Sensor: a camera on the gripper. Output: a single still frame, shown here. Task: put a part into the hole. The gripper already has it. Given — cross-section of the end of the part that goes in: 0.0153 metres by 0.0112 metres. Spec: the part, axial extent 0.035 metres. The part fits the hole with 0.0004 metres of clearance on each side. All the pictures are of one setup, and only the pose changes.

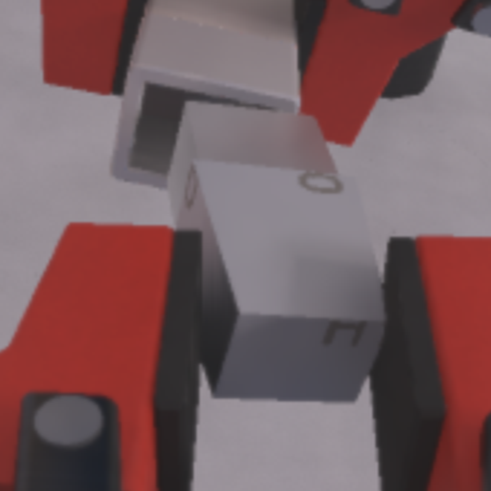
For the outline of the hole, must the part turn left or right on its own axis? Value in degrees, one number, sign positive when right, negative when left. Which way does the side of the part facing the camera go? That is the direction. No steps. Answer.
0
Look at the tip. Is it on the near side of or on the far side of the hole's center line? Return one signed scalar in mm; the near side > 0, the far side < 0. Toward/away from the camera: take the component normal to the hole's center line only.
1
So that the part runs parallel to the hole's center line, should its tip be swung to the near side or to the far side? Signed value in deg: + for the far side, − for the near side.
2
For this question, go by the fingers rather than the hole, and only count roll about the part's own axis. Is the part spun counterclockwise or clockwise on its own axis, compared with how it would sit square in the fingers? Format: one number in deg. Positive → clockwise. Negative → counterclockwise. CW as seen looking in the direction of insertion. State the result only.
12
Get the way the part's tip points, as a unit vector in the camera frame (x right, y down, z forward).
[-0.16, -0.61, 0.78]

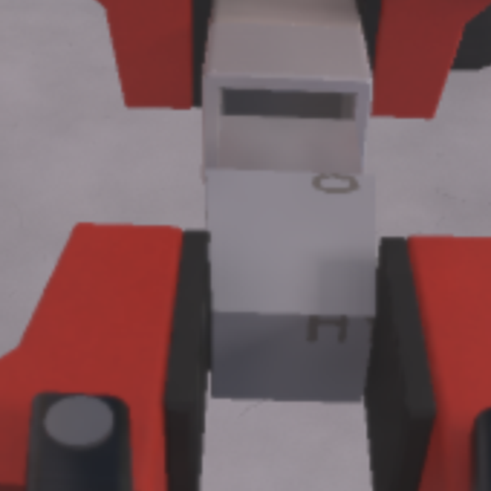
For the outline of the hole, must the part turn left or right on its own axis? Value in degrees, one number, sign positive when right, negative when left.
0
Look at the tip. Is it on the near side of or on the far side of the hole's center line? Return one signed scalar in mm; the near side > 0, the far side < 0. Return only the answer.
0
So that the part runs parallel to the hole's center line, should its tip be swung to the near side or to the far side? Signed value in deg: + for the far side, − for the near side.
0
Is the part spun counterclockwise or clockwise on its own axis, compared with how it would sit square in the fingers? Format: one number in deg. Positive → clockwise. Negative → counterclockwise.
0
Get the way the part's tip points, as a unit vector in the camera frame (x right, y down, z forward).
[0.02, -0.57, 0.82]

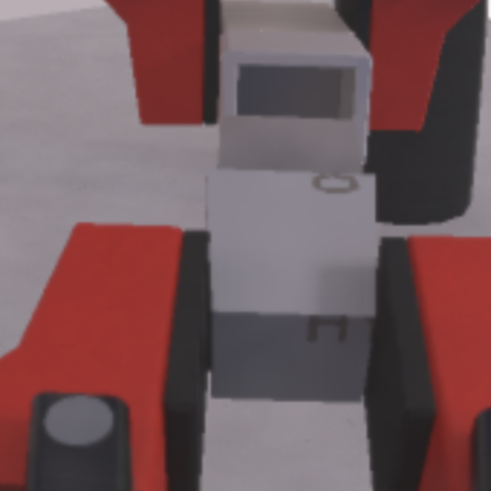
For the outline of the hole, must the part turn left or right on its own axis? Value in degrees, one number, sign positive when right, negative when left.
0
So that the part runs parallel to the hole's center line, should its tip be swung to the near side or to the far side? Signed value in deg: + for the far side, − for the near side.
13
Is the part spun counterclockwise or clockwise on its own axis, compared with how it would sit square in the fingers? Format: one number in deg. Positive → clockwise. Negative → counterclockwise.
0
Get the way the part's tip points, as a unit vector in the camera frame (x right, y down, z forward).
[0.02, -0.57, 0.82]

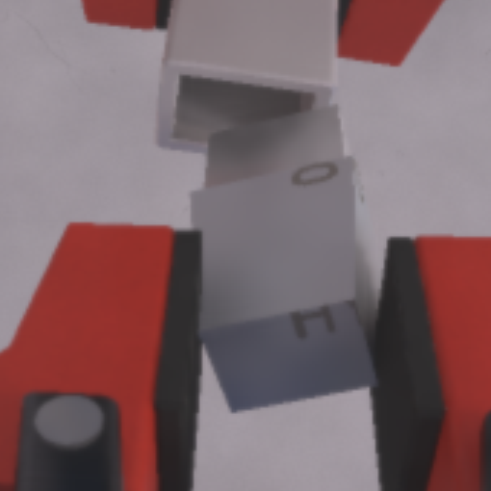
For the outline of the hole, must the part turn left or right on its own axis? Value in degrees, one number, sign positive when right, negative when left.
24
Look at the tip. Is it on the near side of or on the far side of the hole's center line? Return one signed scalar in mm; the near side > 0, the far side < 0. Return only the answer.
-1
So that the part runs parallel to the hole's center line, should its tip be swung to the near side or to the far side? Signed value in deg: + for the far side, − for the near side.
-20
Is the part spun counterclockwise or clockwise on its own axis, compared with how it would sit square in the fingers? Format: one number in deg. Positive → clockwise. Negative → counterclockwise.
-17
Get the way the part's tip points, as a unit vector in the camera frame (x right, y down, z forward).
[0.02, -0.57, 0.82]
